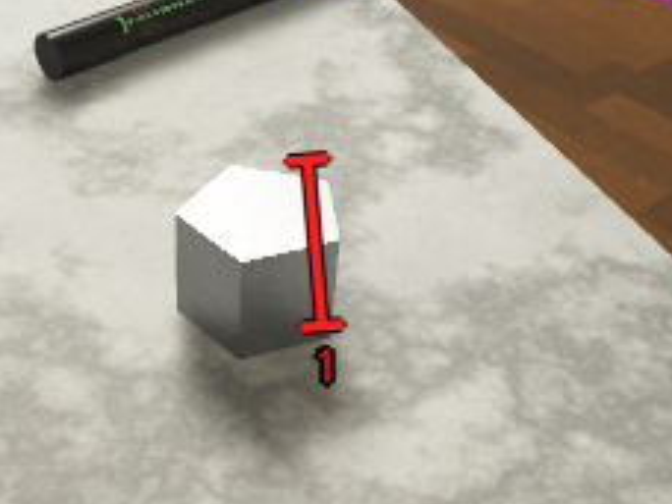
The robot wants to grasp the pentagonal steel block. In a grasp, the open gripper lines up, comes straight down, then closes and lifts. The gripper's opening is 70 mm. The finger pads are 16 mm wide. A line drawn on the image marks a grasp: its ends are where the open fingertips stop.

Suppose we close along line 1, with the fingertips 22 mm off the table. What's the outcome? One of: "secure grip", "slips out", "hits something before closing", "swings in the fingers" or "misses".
secure grip
